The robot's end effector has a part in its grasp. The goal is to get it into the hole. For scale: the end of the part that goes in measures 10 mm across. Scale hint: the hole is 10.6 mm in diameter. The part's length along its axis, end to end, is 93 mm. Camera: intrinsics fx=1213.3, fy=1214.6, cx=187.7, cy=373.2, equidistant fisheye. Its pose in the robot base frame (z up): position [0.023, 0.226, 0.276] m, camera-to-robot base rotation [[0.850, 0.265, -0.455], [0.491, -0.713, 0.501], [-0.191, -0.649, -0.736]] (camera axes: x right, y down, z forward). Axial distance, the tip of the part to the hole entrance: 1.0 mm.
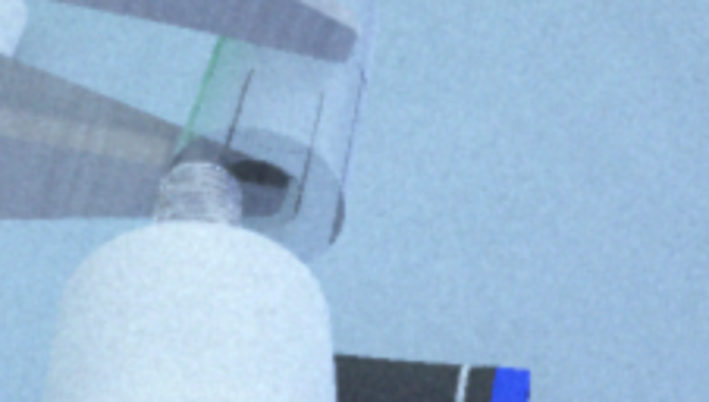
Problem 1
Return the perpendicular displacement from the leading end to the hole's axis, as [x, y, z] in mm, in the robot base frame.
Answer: [5.8, 1.8, -1.9]
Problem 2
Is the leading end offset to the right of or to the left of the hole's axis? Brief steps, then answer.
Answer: Leading end at (198, 195), hole at (254, 202)
Gap along the axis ≈ 1.0 mm
Pushed straight in, it lands at (200, 189)
Its miss has a component of 54.9 px to the left
Scale that way ≈ 8.61 px/mm
Offset = 54.9 / 8.61 = 6.4 mm
Final answer: left
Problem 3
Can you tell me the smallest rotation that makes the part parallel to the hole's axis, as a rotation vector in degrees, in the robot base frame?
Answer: [1, 0, -11]
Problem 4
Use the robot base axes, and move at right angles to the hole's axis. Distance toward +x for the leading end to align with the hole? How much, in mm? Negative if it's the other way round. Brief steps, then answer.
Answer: Move to the right ≈ 6.4 mm, along [0.89, 0.27, -0.38]
Move away from the viewer ≈ -0.5 mm, along [-0.34, -0.18, -0.92]
x: 6.4 × 0.89 + -0.5 × -0.34 = 5.9 mm
Final answer: 5.9
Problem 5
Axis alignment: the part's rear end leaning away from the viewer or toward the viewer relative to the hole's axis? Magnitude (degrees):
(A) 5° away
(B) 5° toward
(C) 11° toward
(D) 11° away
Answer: B
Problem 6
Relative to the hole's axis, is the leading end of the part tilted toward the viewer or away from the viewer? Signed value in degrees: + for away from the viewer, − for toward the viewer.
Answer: 5
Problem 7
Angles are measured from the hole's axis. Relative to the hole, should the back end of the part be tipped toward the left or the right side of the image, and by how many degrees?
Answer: Toward the left side, 10 degrees
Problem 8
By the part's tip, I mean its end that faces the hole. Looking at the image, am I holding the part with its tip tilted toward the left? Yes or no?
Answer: Yes
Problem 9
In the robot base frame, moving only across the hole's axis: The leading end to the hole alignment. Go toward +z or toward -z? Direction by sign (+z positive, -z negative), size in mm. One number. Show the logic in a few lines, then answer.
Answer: Move to the right ≈ 6.4 mm, along [0.89, 0.27, -0.38]
Move away from the viewer ≈ -0.5 mm, along [-0.34, -0.18, -0.92]
z: 6.4 × -0.38 + -0.5 × -0.92 = -2.0 mm
Final answer: -2.0
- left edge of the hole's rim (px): (210, 189)
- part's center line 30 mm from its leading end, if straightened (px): (137, 382)
